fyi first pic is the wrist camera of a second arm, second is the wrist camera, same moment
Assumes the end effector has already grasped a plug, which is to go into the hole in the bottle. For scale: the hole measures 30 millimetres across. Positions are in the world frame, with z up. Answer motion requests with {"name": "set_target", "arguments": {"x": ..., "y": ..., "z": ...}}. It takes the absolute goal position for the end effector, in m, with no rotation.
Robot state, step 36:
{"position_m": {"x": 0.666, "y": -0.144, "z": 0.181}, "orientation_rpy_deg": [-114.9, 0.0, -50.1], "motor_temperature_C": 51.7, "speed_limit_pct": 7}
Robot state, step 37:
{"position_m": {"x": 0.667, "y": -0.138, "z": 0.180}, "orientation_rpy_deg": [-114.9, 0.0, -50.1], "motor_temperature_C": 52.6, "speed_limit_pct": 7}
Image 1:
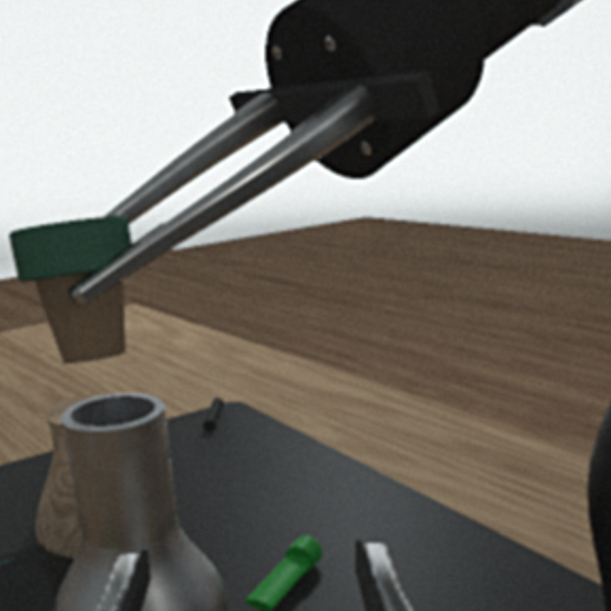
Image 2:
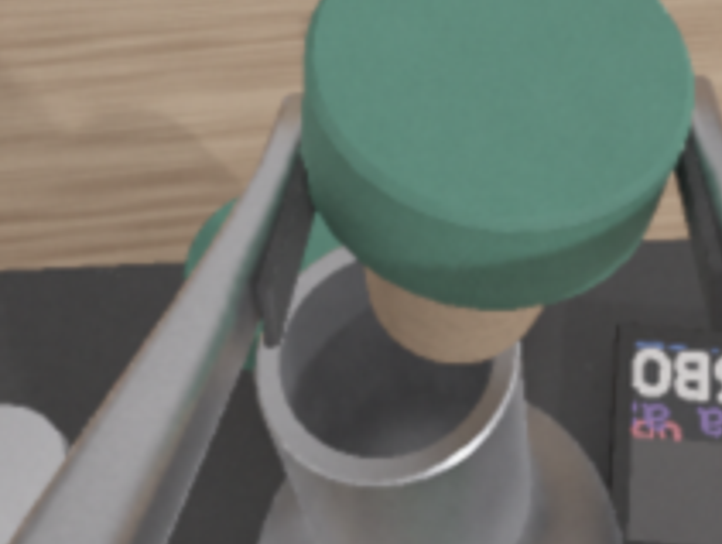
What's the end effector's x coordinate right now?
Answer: 0.667 m
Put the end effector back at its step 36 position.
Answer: {"name": "set_target", "arguments": {"x": 0.666, "y": -0.144, "z": 0.181}}
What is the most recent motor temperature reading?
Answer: 52.6 C
